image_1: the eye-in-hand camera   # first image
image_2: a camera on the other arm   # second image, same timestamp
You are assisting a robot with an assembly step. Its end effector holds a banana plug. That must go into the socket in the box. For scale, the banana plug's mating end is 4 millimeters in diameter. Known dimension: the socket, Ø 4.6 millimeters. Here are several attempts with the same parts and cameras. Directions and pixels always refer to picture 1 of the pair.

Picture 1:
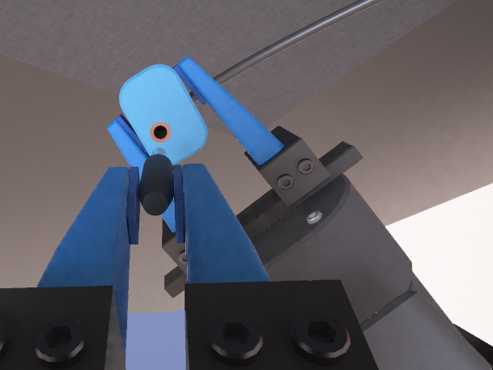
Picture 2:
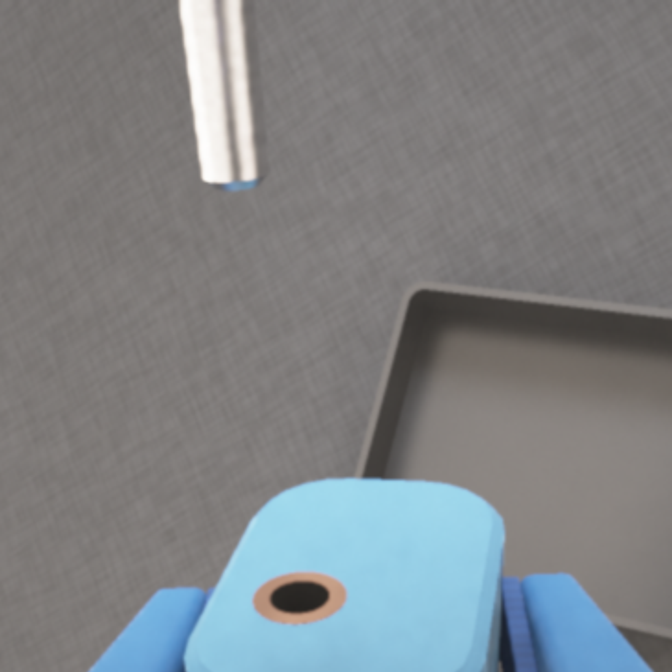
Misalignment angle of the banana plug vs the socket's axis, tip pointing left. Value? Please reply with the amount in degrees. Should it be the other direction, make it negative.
0
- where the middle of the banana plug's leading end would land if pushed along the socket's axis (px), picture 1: [160, 137]
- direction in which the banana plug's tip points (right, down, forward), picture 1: [0.05, -0.29, 0.96]

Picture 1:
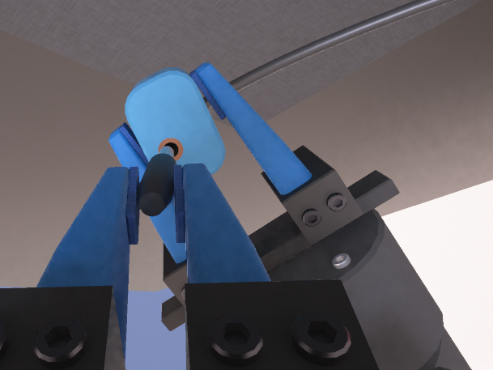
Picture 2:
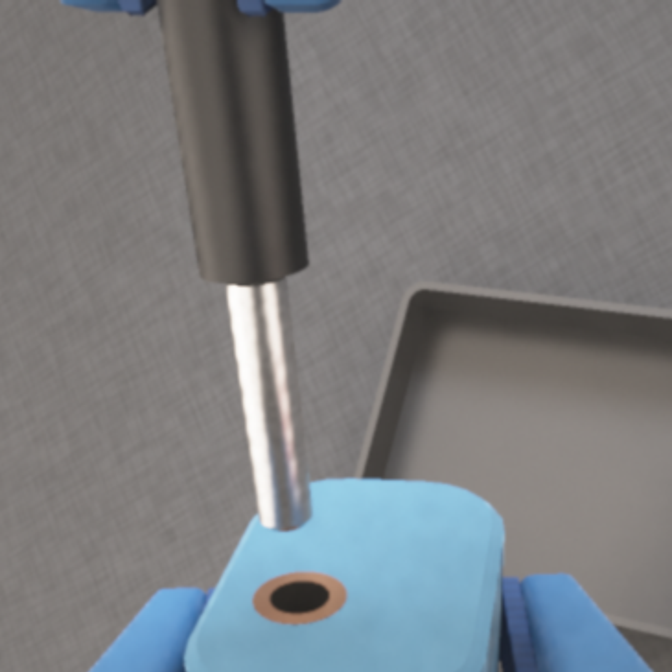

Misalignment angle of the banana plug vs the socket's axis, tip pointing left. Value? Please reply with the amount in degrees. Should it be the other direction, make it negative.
-4
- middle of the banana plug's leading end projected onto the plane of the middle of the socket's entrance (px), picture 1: [166, 148]
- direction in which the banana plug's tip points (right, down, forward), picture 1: [0.11, -0.30, 0.95]

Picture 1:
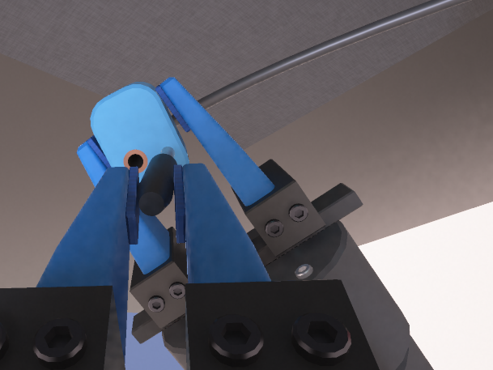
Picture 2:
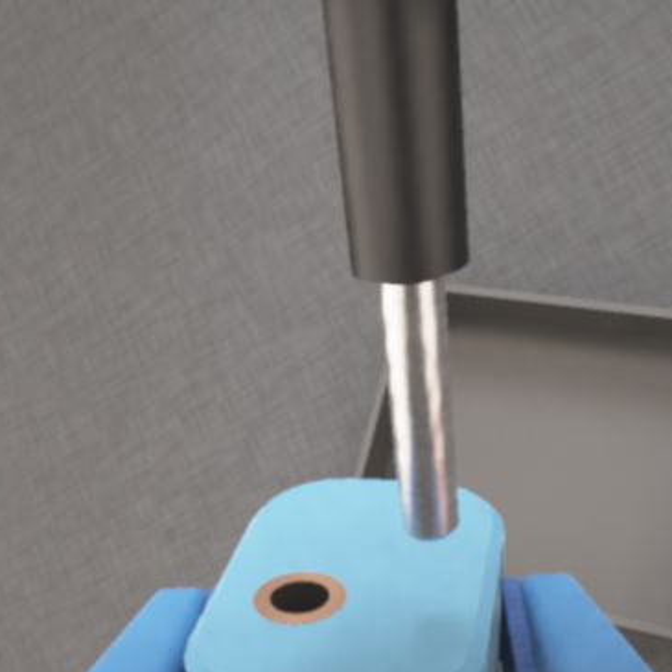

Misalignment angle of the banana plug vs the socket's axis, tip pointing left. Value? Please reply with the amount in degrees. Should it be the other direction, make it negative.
-4
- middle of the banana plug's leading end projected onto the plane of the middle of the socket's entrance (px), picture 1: [167, 148]
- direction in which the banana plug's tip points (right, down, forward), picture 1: [0.12, -0.30, 0.95]

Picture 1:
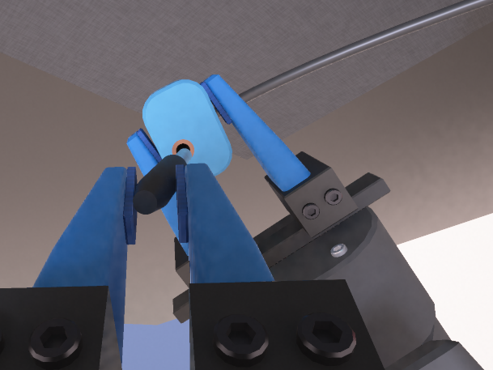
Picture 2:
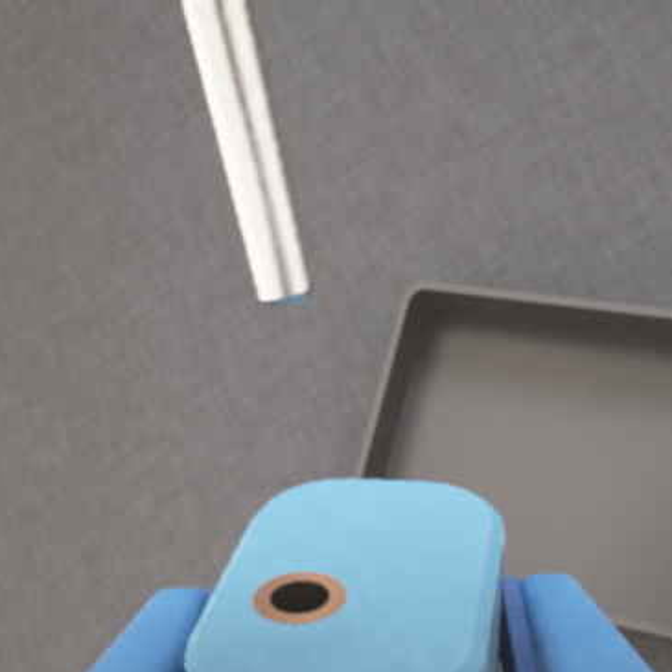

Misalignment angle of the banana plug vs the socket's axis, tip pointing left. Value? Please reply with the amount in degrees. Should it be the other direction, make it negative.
-11
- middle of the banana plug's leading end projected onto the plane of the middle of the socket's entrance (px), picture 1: [182, 143]
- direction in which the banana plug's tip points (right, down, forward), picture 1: [0.25, -0.28, 0.93]
